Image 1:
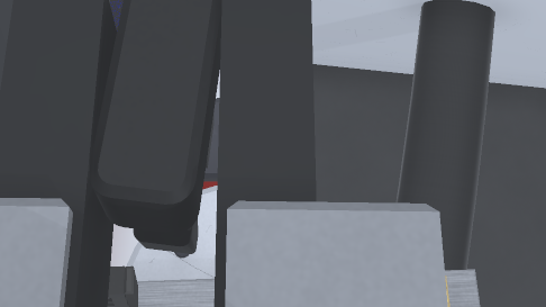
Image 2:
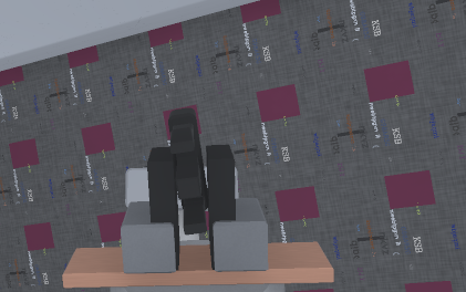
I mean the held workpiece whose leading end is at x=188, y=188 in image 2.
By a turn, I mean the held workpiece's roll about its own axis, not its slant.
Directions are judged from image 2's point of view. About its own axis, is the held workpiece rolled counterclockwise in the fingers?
Yes
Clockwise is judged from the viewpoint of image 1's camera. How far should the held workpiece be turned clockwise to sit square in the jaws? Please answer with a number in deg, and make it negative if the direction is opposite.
-6
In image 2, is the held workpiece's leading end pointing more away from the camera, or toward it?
Toward
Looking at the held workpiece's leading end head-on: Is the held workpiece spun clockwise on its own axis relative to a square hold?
No
